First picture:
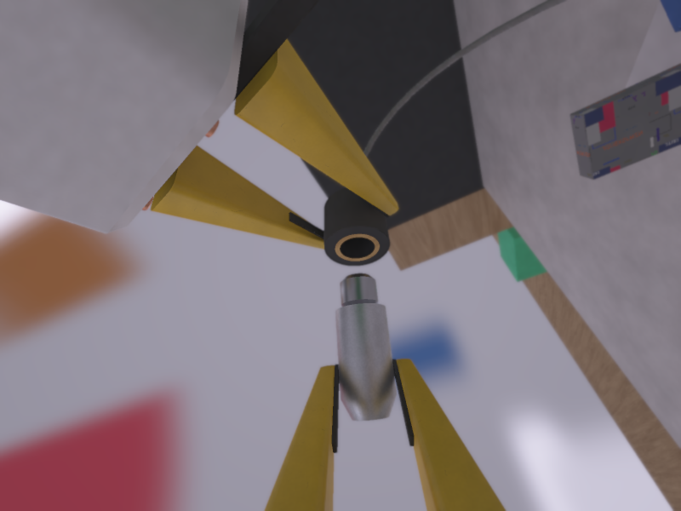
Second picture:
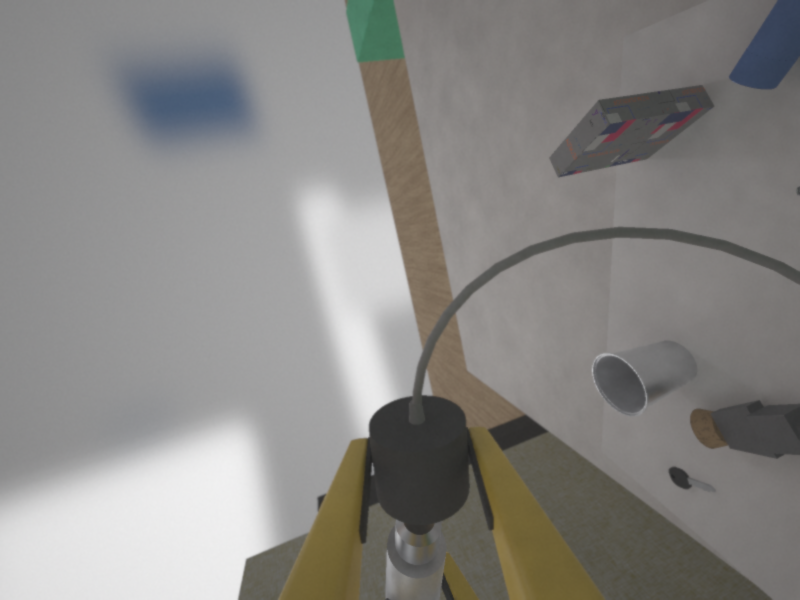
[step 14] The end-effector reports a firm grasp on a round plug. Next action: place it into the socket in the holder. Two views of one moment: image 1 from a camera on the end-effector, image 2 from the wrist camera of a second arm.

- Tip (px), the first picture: (357, 277)
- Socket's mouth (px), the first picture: (357, 248)
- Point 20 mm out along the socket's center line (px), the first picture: (360, 287)
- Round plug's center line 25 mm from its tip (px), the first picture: (363, 337)
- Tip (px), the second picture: (419, 518)
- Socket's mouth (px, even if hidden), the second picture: (423, 486)
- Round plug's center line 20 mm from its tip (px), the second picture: (415, 555)
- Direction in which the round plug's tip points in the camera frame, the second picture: [0.05, -0.91, -0.41]
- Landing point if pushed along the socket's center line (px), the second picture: (415, 483)
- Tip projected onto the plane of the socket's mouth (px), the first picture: (355, 251)
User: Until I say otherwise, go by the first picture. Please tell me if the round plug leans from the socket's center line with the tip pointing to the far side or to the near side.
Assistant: Near side
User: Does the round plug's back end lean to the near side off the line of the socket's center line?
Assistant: No
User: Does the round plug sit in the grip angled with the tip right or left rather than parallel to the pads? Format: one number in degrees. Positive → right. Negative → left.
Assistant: 0.0
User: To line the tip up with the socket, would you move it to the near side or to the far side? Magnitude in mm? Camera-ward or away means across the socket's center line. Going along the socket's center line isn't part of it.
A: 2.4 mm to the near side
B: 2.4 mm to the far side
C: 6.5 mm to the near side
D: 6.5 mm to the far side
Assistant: A
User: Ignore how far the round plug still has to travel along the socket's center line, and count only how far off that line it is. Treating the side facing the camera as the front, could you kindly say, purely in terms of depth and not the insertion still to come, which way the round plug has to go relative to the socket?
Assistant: Toward the front
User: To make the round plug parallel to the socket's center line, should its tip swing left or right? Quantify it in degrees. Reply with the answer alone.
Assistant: 0.5 deg right
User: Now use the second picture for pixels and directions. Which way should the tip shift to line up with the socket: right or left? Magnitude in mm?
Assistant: 2.3 mm right
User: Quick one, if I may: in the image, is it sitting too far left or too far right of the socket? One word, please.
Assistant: left
